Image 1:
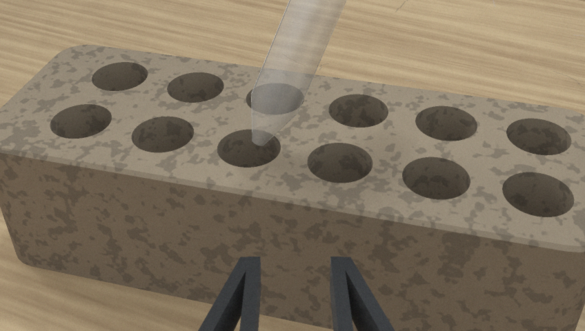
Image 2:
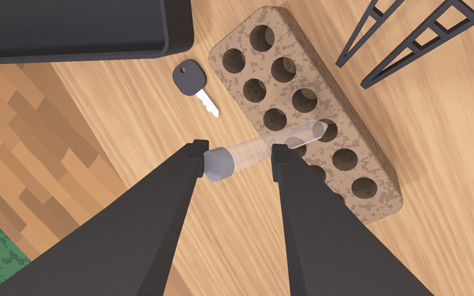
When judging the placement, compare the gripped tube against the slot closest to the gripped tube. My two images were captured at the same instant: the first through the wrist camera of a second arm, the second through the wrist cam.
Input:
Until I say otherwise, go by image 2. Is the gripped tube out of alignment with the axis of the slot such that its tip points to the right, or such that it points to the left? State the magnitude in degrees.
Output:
28° right
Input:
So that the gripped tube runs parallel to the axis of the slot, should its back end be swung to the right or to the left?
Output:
Right
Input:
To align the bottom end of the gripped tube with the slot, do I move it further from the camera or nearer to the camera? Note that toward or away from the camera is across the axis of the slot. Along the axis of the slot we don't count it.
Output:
Further
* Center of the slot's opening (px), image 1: (249, 147)
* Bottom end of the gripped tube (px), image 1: (257, 142)
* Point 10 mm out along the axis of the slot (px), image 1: (246, 109)
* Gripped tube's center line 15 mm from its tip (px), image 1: (285, 78)
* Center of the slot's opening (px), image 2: (324, 130)
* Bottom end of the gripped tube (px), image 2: (325, 125)
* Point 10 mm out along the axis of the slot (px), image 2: (323, 136)
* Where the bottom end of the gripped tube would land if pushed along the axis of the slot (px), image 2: (326, 123)
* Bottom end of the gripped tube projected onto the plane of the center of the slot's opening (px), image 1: (258, 157)
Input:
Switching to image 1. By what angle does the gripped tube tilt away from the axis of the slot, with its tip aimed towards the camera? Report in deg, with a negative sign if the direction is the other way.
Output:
+15
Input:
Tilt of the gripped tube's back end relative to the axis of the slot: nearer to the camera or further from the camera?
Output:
Further
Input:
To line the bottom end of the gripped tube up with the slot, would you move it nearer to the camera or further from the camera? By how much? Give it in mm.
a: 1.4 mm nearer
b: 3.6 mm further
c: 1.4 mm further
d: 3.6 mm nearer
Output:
b
